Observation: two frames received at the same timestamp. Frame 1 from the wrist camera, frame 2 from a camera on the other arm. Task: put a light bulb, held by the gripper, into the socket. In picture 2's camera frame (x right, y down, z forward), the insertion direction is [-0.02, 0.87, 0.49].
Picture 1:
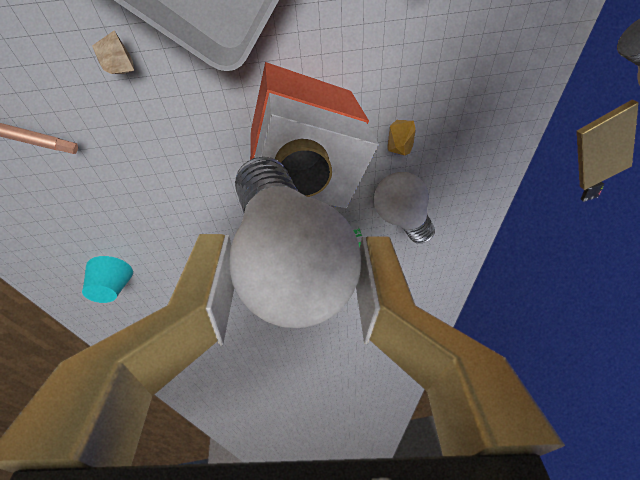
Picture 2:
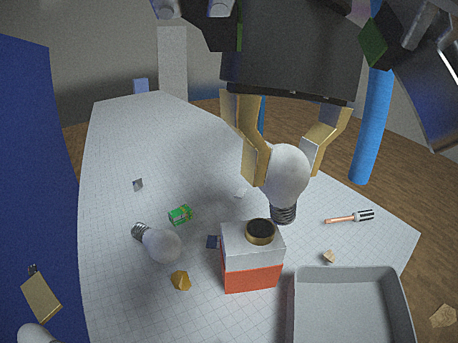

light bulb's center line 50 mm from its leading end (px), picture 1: [292, 251]
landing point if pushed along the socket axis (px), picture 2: [281, 224]
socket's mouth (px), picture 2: [260, 228]
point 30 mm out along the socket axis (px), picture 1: [311, 210]
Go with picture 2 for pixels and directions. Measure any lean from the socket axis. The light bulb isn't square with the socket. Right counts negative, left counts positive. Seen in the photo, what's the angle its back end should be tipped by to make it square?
-9°
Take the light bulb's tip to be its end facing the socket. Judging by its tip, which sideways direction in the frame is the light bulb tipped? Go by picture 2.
Right
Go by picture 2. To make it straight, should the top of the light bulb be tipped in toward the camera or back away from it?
It should be tipped 9 degrees back away from the camera.
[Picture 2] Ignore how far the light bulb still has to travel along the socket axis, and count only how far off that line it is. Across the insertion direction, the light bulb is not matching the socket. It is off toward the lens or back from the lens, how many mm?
Back from the lens, 10.2 mm.
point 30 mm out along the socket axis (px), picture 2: [263, 204]
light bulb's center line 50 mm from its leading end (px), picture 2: [282, 176]
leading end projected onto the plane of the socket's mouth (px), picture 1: [261, 167]
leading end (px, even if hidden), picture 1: [261, 180]
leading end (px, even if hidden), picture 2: [282, 216]
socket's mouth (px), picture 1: [303, 174]
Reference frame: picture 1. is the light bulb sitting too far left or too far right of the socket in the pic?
too far left
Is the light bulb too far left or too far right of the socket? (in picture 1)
left
